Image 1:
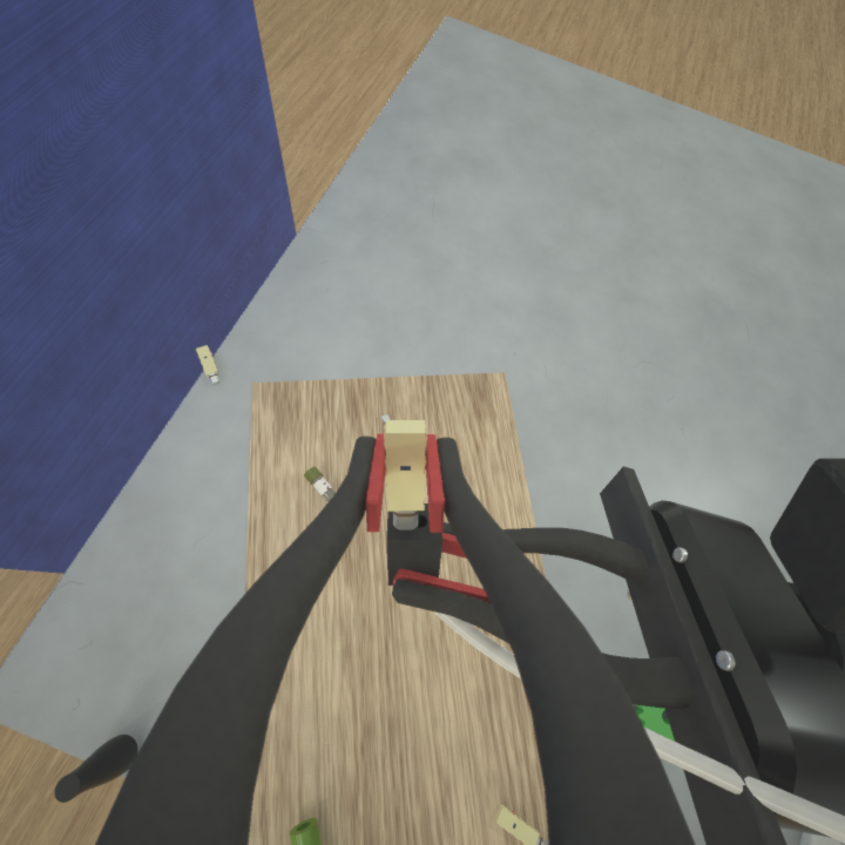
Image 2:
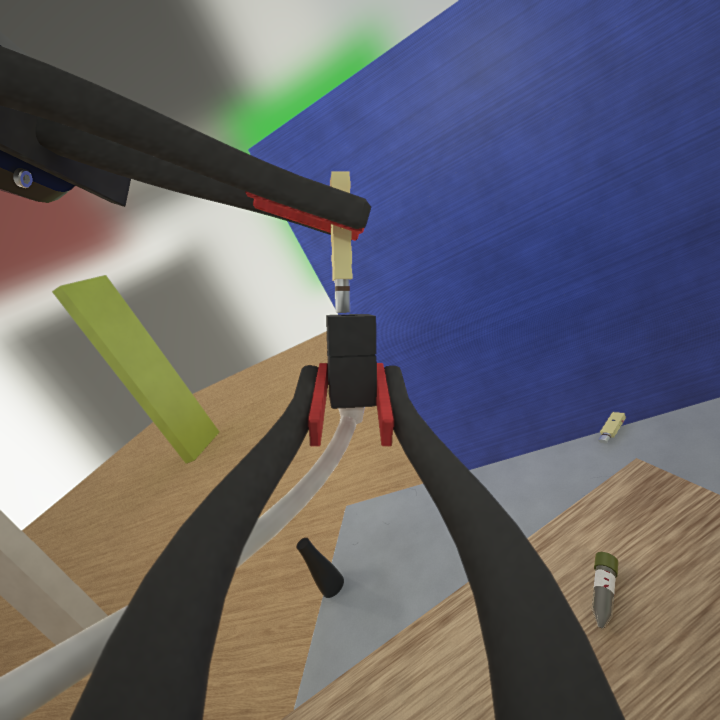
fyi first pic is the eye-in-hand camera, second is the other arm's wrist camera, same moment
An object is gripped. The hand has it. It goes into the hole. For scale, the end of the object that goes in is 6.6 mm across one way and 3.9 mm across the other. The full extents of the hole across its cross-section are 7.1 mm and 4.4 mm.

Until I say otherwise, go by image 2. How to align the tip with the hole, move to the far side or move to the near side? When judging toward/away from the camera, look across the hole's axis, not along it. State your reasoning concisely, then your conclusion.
Image 2: tip at (343, 312), hole at (349, 315)
Image 1: tip at (405, 524), hole at (414, 521)
Let g be the gap along the axis, d the offset away from image 2's camera, and s the offset to the right in image 2
s ≈ -1.7 mm
In image 2 it looks 0.8 mm out along the axis: 1.0 g + 0.04 d = 0.8
In image 1 it looks -2.3 mm across the axis (right is positive): -1.0 d + 0.06 s = -2.3
Solving: g = 0.7 mm, d = 2.2 mm
So: Near side

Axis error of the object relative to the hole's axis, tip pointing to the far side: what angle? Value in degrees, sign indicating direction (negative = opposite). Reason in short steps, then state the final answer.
Tip at (343, 312)
30 mm back along its center line: (339, 198)
If it were straight, that would be at (339, 198)
The difference has a component of 0.3 px to the far side
At about 1.01 px/mm, that's 0.3 / 1.01 = 0.3 mm
Its tail end leans asin(0.3 / 30) = 1° that way, so its tip points to the near side
So: -1

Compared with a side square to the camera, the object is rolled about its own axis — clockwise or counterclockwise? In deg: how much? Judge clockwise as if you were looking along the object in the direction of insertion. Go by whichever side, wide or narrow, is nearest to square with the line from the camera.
Counterclockwise, 5 degrees

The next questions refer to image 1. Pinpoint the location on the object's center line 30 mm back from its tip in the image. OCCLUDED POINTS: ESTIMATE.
(405, 444)

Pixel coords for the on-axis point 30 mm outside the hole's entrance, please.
(417, 442)

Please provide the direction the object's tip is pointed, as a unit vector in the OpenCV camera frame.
[-0.02, 0.76, 0.65]

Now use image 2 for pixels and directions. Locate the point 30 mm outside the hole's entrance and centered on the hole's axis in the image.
(346, 198)

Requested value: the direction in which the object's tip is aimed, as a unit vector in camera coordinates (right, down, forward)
[0.02, 0.99, 0.15]

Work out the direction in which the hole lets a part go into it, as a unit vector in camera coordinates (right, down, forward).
[0.02, 0.99, 0.16]

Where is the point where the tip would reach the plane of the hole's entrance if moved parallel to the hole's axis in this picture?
(343, 315)

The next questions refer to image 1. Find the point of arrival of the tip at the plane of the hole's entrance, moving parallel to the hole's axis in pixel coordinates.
(405, 525)

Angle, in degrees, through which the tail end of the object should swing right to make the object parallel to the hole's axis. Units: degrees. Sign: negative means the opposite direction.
+1

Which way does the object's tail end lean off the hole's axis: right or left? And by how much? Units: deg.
Left, 1 degree
